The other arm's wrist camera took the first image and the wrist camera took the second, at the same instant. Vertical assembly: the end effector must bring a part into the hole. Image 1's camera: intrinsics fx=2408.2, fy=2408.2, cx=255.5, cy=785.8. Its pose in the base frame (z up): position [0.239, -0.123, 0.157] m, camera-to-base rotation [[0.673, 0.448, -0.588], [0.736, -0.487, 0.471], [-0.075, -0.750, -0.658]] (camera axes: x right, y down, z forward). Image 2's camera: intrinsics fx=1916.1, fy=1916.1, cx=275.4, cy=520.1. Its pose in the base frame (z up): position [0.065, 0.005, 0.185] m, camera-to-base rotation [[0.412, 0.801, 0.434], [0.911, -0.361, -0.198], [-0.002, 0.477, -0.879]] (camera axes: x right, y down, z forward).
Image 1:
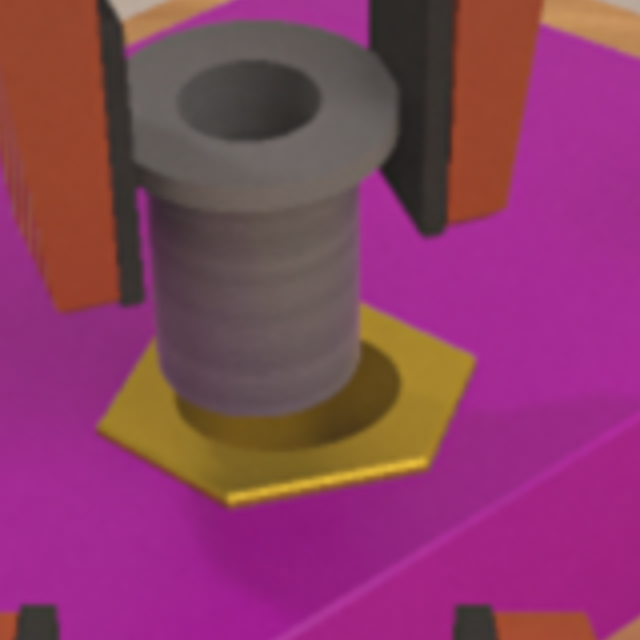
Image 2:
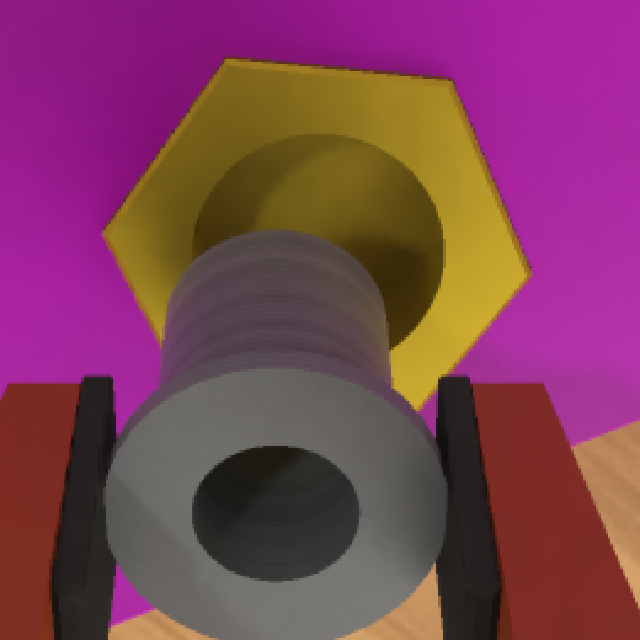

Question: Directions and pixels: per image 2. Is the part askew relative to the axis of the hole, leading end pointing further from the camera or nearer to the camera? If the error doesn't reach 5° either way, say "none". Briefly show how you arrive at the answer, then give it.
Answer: If it were straight, the part would be seen about 23° from end-on
It's seen about 31° from end-on
Its rear end leans 31 - 23 = 8° further from the camera, so its leading end points nearer to the camera
Final answer: Nearer
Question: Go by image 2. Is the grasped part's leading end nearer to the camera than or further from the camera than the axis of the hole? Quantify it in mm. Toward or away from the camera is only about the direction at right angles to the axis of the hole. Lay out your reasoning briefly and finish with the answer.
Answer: Image 2: leading end at (275, 329), hole at (318, 256)
Image 1: leading end at (258, 351), hole at (287, 388)
Let g be the gap along the axis, d the offset away from image 2's camera, and s the offset to the right in image 2
s ≈ -3.2 mm
In image 2 it looks 4.9 mm out along the axis: 0.35 g + 0.94 d + 0.03 s = 4.9
In image 1 it looks 3.0 mm out along the axis: 0.85 g - 0.5 d + 0.16 s = 3.0
Solving: g = 6.0 mm, d = 3.1 mm
Final answer: 3.1 mm further
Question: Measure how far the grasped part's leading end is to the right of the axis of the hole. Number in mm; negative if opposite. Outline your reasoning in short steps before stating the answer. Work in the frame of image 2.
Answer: Leading end at (275, 329), hole at (318, 256)
Gap along the axis ≈ 6.0 mm
Pushed straight in, it lands at (276, 297)
Its miss has a component of 43.0 px to the left
Scale that way ≈ 13.61 px/mm
Offset = 43.0 / 13.61 = 3.2 mm
Final answer: -3.2
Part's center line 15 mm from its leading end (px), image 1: (252, 189)
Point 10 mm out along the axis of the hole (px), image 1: (279, 278)
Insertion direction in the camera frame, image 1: [0.08, 0.75, 0.66]
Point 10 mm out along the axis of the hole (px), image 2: (320, 308)
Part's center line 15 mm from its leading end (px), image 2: (275, 447)
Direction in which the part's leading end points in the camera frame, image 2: [0.00, -0.59, 0.81]
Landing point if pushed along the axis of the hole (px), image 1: (263, 416)
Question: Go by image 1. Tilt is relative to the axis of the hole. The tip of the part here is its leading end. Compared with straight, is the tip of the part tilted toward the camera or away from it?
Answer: The tip is tilted 7° away from the camera.
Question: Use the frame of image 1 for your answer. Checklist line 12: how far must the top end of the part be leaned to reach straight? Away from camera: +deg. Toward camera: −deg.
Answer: 7°
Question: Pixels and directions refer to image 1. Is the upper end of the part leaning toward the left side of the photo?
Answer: No
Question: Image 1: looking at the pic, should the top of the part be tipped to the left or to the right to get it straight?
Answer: left
